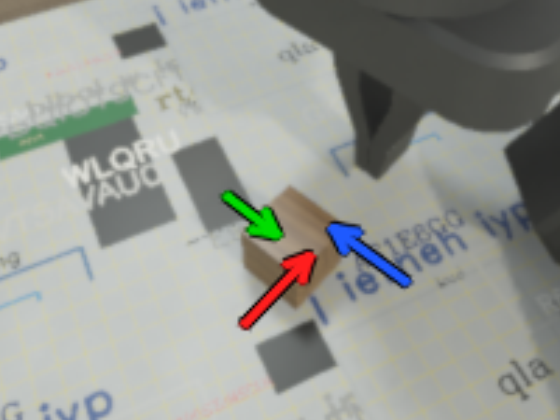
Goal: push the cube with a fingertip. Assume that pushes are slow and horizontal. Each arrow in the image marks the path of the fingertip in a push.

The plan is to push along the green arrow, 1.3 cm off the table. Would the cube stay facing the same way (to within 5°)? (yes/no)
yes
